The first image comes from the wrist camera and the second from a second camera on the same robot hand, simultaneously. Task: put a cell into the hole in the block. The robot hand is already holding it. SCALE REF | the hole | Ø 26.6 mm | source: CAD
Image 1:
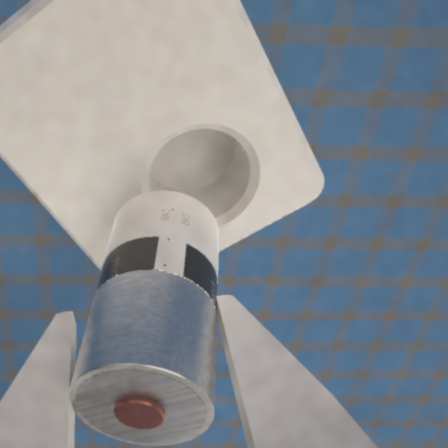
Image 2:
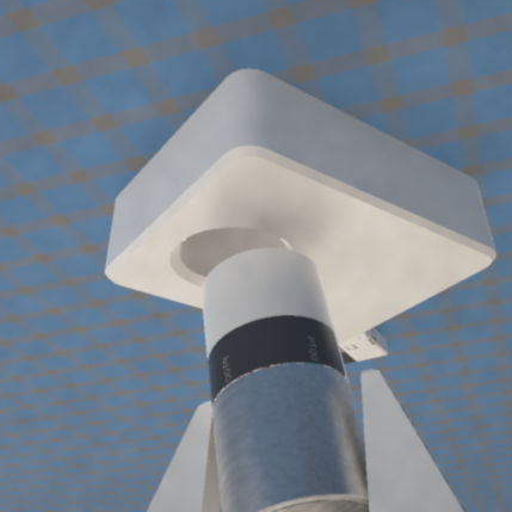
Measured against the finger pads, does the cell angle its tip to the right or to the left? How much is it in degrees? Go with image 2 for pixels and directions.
Left, 11 degrees
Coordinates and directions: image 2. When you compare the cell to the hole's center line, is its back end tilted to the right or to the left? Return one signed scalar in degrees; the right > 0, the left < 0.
+7
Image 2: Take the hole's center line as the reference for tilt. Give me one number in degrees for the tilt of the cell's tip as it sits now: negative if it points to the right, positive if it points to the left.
+7°
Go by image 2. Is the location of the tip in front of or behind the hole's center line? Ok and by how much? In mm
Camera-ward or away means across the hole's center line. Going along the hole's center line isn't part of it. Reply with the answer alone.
In front, 11 mm
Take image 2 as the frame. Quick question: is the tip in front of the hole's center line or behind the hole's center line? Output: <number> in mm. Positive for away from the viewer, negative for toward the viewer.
-11
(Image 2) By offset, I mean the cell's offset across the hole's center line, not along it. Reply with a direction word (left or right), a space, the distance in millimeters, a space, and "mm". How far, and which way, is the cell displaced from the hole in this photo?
right 6 mm
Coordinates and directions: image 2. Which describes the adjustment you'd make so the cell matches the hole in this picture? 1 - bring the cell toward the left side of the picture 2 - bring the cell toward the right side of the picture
1
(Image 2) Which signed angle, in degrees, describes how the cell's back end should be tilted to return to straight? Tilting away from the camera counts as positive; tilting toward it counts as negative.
+11°
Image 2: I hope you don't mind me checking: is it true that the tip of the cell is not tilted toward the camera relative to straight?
Yes
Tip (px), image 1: (165,233)
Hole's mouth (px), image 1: (200,181)
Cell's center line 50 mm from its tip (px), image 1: (139,410)
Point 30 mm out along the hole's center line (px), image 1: (222,245)
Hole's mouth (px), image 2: (233,261)
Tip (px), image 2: (261,286)
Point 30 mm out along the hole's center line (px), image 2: (231,385)
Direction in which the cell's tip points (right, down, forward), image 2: [-0.16, -0.64, 0.75]
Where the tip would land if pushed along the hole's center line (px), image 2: (260,237)
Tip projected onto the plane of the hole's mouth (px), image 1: (160,208)
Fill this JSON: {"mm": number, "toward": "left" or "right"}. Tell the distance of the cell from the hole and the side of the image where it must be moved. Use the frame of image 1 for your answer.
{"mm": 12, "toward": "right"}
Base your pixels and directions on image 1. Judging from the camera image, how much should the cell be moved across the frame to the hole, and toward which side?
12 mm toward the right
